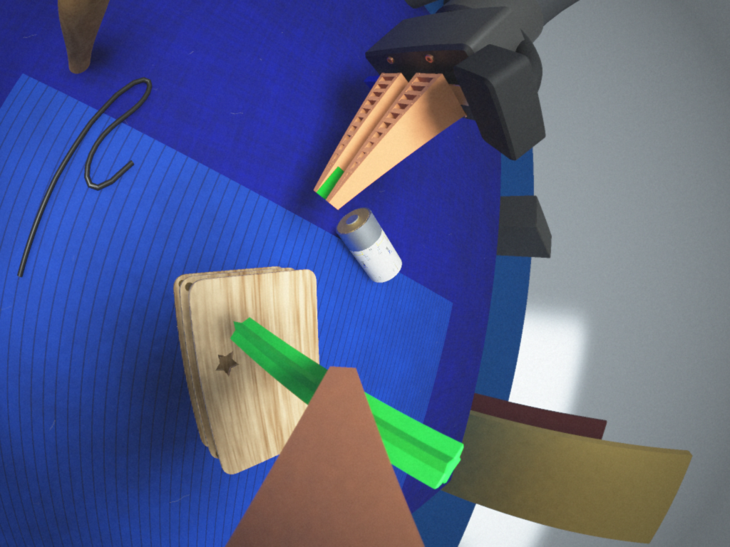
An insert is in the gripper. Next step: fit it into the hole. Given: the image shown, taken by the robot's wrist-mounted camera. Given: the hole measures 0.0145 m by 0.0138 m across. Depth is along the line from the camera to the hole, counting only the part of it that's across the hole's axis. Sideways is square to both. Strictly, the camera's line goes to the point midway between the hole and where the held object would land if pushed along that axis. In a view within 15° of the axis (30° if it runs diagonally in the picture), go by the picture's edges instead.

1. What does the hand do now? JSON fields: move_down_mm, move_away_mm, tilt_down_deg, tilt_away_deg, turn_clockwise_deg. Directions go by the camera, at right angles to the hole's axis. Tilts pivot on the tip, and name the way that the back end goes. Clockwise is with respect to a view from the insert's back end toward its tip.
{"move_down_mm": 16.9, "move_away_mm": 26.0, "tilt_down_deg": -6, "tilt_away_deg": -6, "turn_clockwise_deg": 4}
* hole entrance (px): (226, 363)
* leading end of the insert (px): (242, 330)
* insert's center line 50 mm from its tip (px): (325, 393)
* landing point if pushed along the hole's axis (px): (207, 311)
